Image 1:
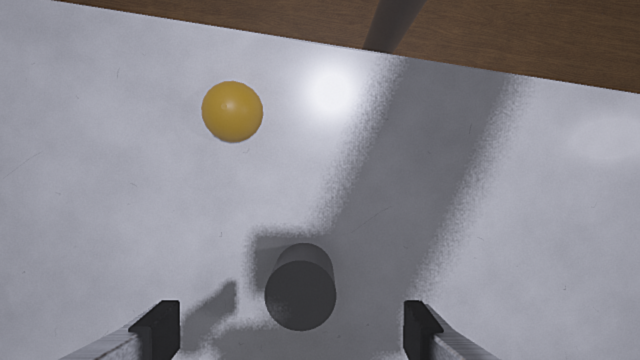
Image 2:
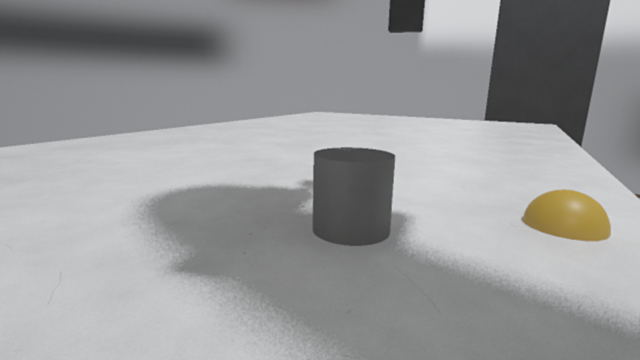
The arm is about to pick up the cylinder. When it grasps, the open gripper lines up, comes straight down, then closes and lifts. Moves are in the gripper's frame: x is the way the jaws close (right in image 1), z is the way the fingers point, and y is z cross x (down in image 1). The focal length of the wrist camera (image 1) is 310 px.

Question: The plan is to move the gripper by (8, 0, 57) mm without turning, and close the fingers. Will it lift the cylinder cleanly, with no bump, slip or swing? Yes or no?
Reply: No

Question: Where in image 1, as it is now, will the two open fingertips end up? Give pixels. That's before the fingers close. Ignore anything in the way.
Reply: (242, 271) and (388, 271)
